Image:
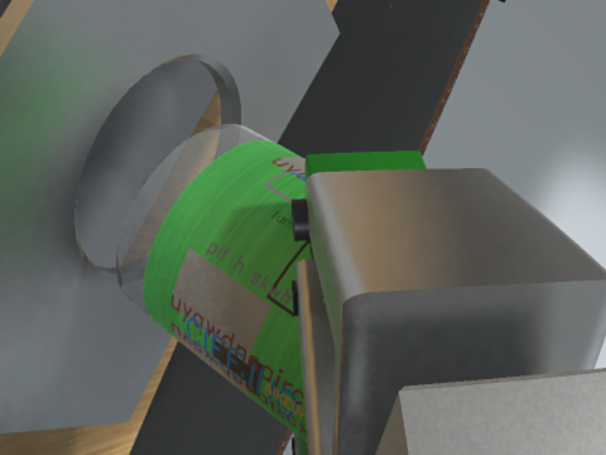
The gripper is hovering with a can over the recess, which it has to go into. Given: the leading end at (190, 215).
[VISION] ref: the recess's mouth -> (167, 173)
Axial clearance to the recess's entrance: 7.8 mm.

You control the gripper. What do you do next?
Tilt the can's back end 5 degrees up in the image and 4 degrees away from the camera, pivoting on its leading end. Move the can 5.5 mm up in the image and 2.8 mm towards the camera. Then slide it straight in.
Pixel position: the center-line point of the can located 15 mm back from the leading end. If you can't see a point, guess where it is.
(245, 252)
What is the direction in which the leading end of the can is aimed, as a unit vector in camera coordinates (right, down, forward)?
[-0.75, -0.55, 0.37]
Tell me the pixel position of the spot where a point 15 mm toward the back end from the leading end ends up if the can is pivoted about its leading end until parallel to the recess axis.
(250, 247)
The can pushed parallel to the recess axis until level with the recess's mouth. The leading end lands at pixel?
(161, 200)
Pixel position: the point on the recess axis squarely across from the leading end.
(196, 187)
